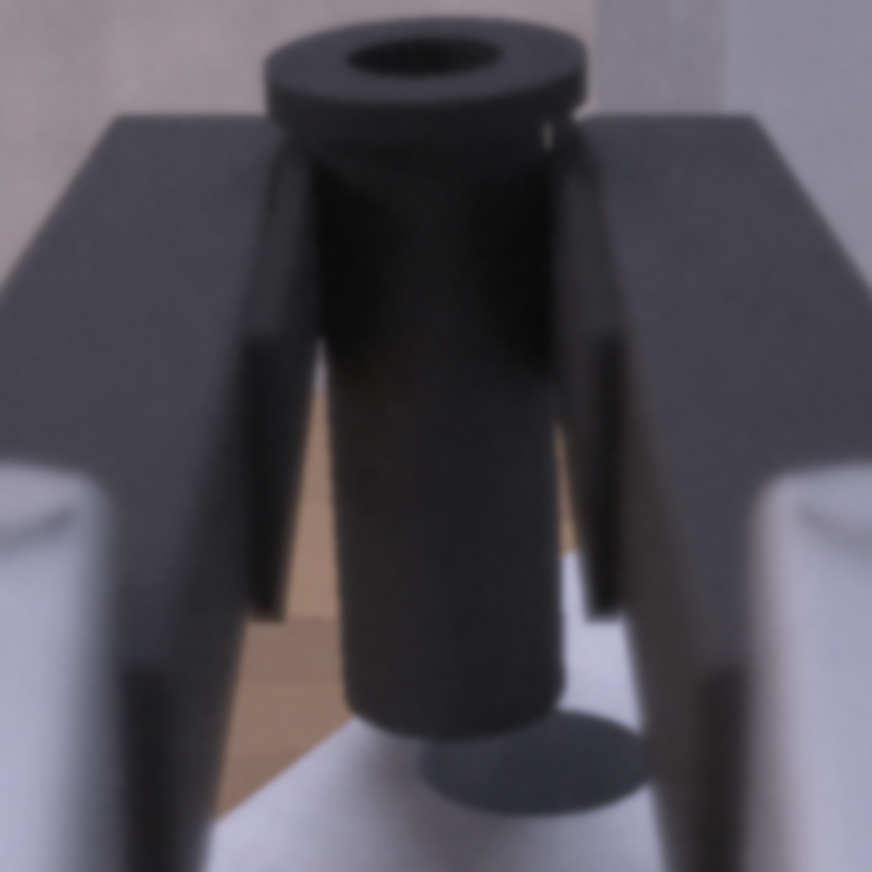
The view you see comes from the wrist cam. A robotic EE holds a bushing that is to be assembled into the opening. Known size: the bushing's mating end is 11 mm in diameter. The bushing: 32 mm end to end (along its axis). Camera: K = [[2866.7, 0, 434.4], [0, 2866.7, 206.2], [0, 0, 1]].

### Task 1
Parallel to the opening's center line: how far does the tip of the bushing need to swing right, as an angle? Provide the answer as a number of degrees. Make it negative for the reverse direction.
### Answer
-1.5
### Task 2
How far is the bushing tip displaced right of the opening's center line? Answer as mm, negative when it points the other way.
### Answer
-4
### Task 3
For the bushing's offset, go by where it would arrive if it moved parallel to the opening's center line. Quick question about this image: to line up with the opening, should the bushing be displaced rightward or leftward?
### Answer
It should be displaced rightward.
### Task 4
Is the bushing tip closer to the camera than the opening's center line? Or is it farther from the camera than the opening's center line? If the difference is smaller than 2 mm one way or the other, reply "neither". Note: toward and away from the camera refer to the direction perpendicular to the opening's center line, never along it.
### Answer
Farther
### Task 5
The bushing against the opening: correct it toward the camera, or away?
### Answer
toward the camera
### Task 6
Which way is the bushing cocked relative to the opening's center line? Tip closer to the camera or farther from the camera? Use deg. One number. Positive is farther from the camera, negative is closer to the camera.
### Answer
+2.2
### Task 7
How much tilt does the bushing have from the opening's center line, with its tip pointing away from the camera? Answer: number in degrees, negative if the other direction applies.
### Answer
+2.2
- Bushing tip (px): (454, 686)
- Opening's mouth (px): (537, 760)
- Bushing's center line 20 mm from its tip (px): (436, 304)
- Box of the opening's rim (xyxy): [417, 707, 658, 817]
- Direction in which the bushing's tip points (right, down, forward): [0.04, 0.95, 0.31]
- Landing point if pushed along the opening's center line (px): (455, 729)
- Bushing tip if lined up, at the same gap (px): (536, 717)
